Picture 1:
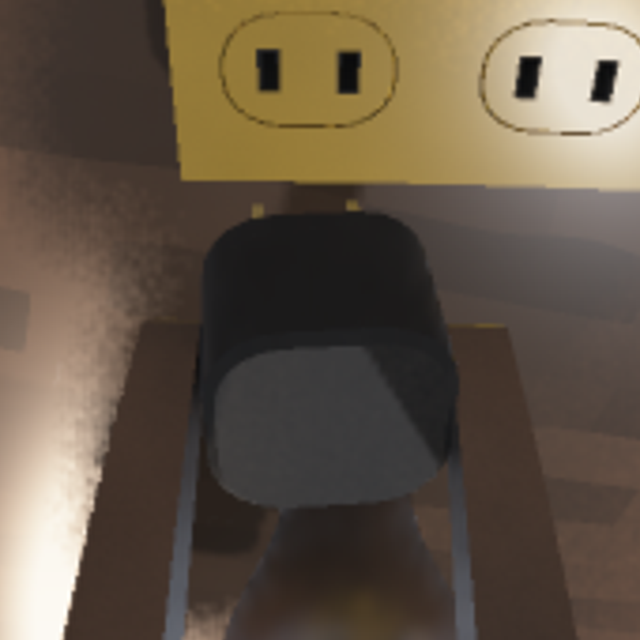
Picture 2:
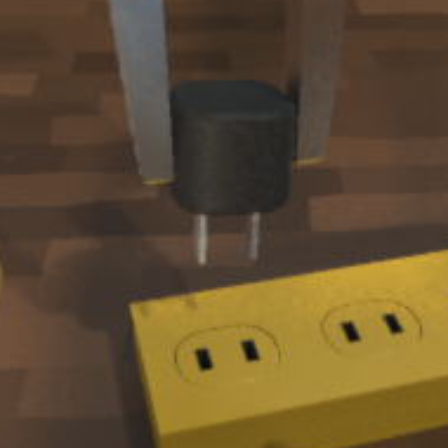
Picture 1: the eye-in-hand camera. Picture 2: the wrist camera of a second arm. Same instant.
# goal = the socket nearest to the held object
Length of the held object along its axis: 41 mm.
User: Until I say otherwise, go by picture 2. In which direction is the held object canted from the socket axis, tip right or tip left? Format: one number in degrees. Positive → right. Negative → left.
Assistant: -4

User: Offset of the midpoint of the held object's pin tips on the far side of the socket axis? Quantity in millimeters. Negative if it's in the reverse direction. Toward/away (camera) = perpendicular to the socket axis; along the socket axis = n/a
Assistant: -1.0

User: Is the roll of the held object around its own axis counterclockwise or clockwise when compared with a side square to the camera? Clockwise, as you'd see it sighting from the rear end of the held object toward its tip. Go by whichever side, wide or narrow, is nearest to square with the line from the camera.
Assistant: Counterclockwise

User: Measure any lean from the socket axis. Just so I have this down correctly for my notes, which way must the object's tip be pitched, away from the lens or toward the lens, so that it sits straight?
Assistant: Away

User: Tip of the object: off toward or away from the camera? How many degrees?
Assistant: Toward, 10°
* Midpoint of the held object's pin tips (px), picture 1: (304, 221)
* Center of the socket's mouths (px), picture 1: (308, 71)
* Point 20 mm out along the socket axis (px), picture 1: (305, 149)
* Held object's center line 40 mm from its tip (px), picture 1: (331, 425)
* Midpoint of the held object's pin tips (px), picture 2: (225, 256)
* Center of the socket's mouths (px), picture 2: (227, 354)
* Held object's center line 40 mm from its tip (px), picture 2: (231, 99)
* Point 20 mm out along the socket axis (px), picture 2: (225, 298)
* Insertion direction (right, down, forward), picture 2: [-0.04, 0.79, 0.62]
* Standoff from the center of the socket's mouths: 34.3 mm
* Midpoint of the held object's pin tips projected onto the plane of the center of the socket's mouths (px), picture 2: (228, 357)
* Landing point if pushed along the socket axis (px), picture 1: (310, 77)

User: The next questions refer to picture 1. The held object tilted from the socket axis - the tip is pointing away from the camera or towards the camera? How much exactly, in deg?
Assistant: Away, 9°

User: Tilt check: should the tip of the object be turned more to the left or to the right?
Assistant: right

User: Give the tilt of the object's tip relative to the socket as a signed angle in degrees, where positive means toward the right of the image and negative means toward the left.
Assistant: -5°
